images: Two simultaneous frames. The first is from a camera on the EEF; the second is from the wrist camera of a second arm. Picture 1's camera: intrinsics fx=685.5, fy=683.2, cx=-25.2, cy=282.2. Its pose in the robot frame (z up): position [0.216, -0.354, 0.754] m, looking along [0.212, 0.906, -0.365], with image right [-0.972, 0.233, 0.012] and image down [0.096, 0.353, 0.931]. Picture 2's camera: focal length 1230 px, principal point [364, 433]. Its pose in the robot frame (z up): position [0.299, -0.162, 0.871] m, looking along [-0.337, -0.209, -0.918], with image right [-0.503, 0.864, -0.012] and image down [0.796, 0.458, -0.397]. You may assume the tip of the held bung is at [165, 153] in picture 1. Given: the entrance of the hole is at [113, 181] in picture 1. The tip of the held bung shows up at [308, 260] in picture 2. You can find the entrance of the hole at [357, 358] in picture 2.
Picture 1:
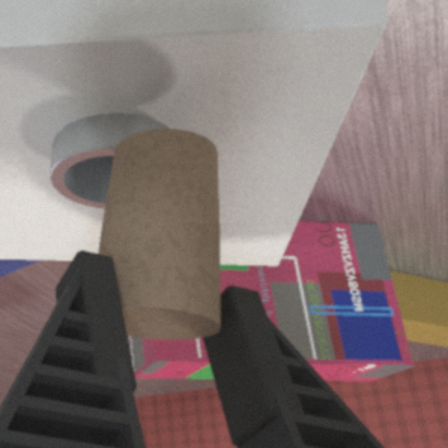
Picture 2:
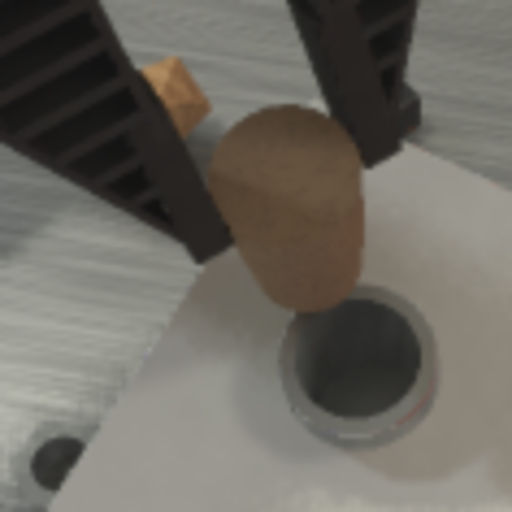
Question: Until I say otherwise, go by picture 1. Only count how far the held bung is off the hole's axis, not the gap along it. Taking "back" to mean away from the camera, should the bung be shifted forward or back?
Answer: back
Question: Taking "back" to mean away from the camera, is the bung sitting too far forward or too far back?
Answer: too far forward
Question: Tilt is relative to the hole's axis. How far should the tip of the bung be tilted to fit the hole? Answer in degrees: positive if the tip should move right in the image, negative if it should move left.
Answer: -2°
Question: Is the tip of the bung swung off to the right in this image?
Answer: Yes.
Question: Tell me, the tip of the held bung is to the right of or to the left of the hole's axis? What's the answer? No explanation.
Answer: right
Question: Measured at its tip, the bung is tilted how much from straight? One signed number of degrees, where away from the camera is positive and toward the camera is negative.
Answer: -3°
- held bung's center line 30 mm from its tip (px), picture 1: [154, 297]
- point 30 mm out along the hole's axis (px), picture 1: [105, 306]
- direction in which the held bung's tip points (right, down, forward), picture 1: [0.14, -0.95, 0.28]
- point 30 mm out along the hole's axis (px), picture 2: [340, 291]
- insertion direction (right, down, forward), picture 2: [0.08, 0.28, 0.96]
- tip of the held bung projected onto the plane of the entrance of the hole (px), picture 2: [310, 267]
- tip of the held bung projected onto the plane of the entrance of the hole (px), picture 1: [165, 141]
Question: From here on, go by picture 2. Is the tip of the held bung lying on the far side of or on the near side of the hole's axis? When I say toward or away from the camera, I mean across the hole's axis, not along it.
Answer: far side
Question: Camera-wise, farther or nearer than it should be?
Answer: Farther
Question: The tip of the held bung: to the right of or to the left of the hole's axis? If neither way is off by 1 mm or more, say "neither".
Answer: left
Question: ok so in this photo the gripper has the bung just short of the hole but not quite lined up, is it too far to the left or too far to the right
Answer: too far to the left
